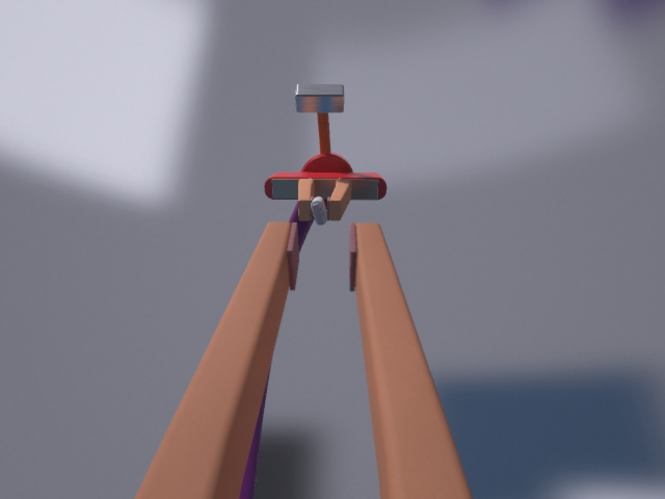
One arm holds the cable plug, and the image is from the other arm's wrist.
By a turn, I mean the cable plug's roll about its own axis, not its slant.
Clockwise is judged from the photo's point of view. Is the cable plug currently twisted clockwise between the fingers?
no
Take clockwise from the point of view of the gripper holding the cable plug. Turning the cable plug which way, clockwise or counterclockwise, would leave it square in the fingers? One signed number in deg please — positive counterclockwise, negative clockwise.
18
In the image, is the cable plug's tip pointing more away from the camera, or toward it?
toward
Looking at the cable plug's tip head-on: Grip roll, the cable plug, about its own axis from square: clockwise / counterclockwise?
counterclockwise
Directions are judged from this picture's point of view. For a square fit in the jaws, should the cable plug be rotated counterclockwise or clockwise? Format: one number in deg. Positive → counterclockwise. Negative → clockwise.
-18
